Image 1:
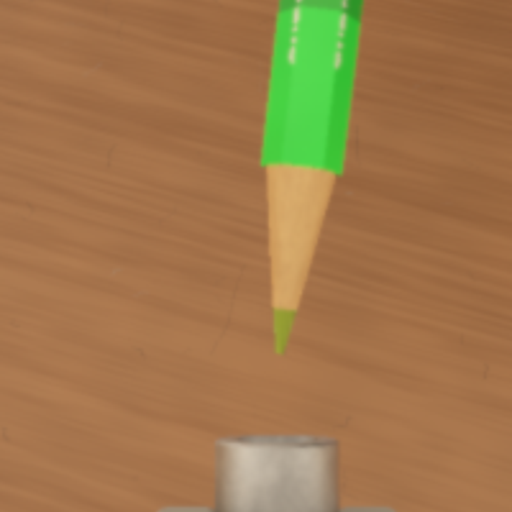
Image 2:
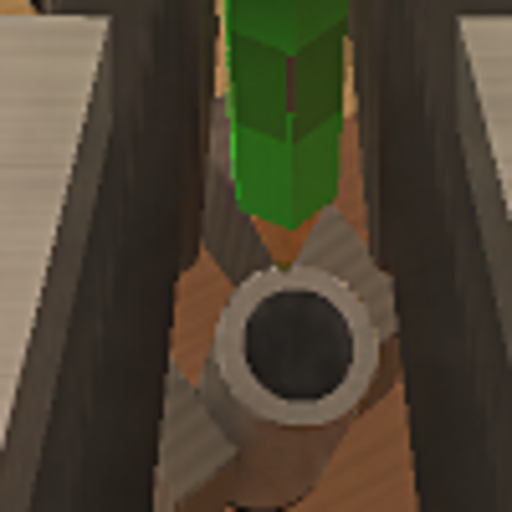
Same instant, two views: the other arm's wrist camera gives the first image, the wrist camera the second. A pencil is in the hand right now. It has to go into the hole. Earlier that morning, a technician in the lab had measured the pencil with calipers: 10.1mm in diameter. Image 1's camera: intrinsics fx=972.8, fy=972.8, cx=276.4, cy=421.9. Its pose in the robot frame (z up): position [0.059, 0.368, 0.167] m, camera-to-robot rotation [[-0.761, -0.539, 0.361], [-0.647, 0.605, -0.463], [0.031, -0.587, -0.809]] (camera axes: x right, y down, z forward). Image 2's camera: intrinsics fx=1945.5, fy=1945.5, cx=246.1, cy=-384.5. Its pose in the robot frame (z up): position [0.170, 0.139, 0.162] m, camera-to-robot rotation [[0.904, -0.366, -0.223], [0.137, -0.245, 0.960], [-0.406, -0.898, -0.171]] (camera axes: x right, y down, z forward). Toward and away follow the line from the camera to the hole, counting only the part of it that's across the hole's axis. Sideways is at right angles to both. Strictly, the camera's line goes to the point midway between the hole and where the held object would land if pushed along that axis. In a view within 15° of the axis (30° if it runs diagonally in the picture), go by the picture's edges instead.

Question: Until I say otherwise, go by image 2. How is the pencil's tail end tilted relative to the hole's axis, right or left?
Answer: left
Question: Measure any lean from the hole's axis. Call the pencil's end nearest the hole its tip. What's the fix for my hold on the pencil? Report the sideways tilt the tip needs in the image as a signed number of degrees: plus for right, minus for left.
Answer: -7.4°
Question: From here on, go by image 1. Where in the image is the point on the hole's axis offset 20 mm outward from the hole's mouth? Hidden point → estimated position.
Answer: (276, 288)
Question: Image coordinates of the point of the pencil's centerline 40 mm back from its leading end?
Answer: (318, 27)
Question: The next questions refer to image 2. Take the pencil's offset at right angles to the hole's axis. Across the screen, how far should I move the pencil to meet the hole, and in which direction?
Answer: 4 mm to the right
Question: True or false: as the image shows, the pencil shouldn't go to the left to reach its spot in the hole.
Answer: True
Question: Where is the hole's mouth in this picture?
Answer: (298, 344)
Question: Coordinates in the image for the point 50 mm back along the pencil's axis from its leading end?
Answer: (283, 35)
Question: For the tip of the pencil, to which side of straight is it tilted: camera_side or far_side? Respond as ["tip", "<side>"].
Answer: ["tip", "far_side"]
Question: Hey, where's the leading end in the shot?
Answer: (284, 268)
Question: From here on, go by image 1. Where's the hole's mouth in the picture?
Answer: (276, 439)
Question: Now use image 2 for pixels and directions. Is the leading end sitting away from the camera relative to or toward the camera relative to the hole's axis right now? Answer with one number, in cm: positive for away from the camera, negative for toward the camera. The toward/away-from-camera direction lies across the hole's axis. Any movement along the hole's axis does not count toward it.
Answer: 0.2
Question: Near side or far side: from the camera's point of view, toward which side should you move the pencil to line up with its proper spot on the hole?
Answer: Near side
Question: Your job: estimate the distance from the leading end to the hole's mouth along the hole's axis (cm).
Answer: 1.1 cm
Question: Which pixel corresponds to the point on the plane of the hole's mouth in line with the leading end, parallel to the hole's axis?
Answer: (268, 309)
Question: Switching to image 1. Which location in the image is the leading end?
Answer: (279, 353)
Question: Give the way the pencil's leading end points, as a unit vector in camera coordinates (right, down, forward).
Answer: [-0.12, 0.98, 0.15]
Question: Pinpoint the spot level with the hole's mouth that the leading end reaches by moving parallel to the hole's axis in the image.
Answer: (279, 442)
